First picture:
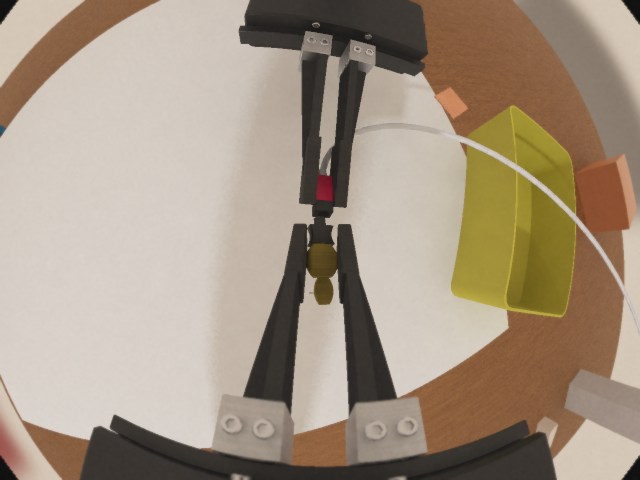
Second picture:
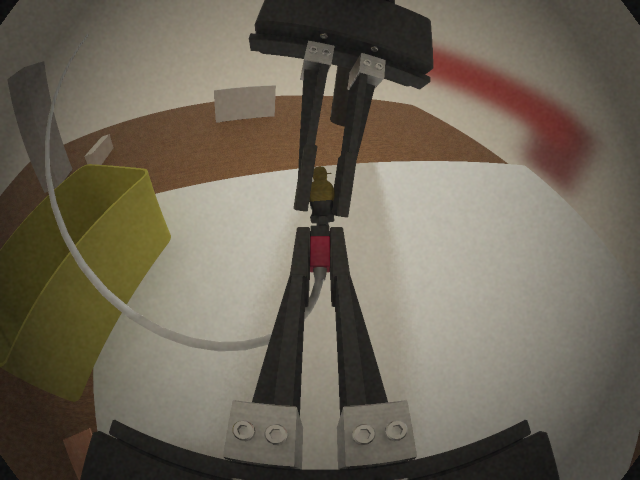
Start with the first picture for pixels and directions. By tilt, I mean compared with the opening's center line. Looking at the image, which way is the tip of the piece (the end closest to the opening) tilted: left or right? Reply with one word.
left
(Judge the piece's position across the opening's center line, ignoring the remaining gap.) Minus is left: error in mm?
-1.8 mm
